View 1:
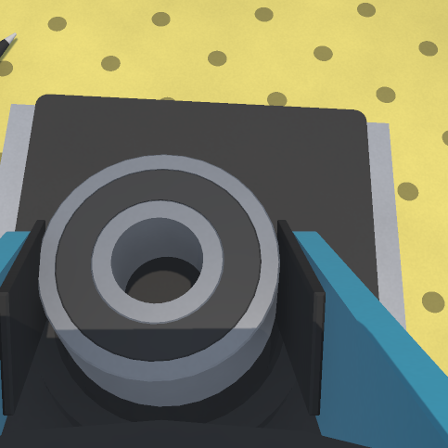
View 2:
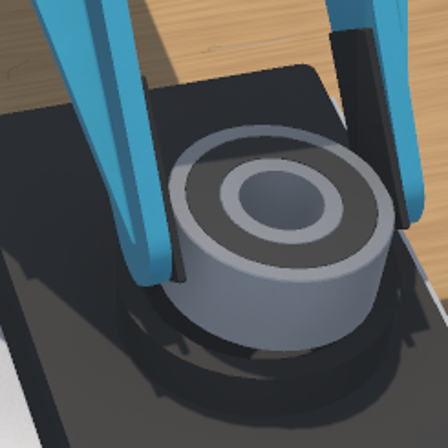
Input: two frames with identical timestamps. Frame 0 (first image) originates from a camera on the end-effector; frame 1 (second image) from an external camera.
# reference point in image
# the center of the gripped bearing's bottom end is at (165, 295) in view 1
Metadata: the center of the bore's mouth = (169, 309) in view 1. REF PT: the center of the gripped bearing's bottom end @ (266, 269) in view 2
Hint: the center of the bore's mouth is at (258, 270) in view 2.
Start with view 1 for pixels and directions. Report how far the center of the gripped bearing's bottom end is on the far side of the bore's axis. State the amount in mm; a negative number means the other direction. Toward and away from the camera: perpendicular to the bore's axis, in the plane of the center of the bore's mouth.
2

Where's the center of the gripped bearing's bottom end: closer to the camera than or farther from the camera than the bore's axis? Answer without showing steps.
Farther
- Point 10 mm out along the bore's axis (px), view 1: (169, 290)
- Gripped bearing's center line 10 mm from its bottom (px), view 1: (161, 276)
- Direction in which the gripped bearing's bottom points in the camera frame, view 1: [0.09, 0.47, 0.88]
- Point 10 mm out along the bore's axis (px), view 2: (262, 233)
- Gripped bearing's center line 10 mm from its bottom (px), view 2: (274, 231)
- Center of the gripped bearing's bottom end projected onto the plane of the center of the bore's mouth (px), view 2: (265, 277)
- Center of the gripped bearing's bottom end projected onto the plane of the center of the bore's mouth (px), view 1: (165, 299)

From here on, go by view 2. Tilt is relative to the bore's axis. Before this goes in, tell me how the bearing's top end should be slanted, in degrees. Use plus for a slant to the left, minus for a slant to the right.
+5°
